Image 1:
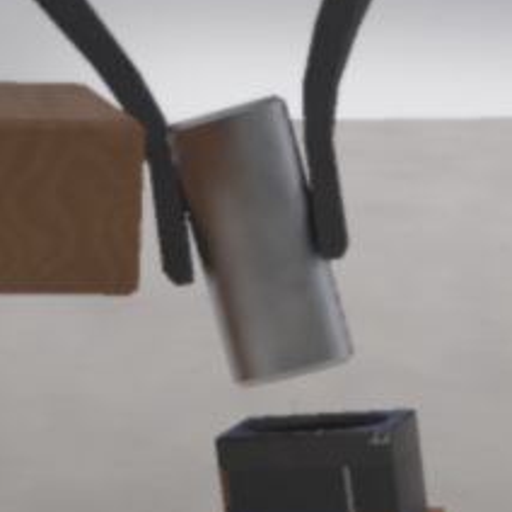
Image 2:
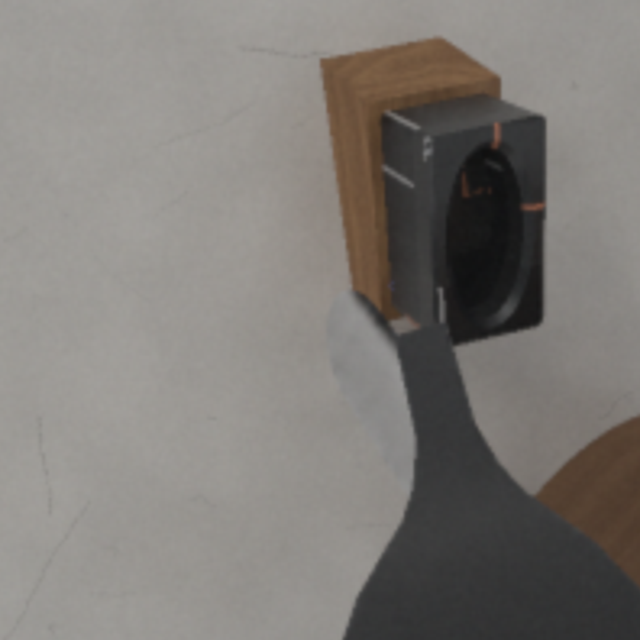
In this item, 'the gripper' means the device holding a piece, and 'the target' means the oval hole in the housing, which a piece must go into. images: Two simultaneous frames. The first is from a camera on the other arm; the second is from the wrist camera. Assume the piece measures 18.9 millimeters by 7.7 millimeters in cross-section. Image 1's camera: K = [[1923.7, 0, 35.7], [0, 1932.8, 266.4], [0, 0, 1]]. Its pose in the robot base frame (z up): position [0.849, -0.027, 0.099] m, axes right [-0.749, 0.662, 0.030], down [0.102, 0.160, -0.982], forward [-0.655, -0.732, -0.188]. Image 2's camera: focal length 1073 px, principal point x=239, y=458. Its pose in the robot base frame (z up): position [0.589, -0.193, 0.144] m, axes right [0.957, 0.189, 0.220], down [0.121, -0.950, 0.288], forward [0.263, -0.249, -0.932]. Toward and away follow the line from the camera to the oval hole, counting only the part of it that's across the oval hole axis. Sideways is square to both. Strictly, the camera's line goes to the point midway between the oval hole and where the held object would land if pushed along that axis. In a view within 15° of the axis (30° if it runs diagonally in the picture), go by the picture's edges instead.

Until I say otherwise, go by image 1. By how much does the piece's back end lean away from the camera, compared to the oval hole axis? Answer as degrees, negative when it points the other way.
3
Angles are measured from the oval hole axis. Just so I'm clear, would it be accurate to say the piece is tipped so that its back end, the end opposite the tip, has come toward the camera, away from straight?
No
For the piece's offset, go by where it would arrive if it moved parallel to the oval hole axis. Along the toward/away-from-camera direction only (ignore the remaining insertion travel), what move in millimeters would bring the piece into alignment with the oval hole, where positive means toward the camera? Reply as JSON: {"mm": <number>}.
{"mm": 19.8}
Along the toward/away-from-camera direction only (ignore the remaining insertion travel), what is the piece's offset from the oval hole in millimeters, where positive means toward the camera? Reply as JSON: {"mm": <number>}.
{"mm": -19.8}
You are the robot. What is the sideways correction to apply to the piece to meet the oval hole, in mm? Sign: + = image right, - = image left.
+1.8 mm
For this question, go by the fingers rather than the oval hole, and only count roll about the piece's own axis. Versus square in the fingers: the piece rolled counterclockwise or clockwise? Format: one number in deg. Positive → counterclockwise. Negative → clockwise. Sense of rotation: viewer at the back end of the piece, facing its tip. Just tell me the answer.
0
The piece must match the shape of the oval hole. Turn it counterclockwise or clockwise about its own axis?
Clockwise
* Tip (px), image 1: x=295, y=375
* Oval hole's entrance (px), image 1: x=314, y=423
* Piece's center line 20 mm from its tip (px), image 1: x=259, y=245
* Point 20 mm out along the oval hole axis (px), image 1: x=296, y=281
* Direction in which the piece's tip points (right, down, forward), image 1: [0.27, 0.96, 0.03]
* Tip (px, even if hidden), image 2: x=360, y=353
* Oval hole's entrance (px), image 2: x=490, y=238
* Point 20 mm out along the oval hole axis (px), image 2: x=580, y=296
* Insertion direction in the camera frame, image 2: [-0.25, -0.46, 0.85]
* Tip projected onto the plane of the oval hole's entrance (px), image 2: x=349, y=341
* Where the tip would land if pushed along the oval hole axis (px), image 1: x=298, y=398
